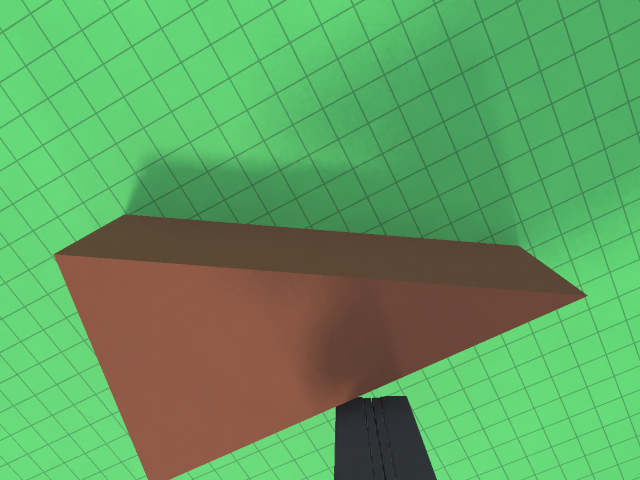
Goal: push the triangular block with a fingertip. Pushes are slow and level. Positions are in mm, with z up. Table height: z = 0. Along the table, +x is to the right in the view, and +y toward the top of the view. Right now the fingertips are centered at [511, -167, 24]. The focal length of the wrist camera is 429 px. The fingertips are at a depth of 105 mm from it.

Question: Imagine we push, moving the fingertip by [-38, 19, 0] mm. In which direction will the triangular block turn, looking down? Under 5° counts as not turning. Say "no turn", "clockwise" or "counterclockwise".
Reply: clockwise

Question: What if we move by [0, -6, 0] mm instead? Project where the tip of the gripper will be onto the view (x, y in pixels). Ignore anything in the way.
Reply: [370, 433]

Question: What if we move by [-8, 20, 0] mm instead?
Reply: [341, 342]

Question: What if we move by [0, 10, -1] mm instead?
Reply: [372, 374]
